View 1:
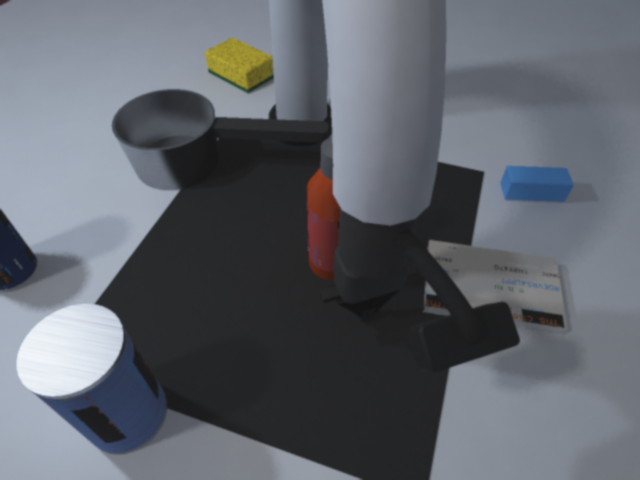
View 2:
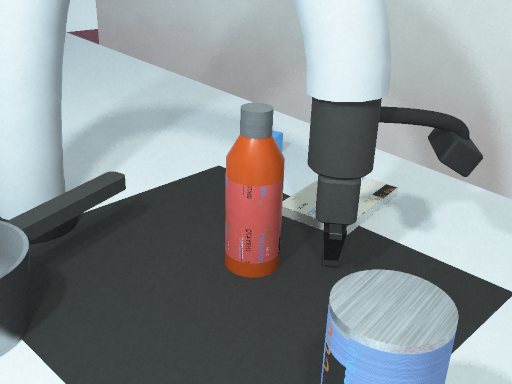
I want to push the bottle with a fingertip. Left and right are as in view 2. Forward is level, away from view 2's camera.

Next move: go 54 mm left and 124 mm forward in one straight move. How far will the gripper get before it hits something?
About 92 mm
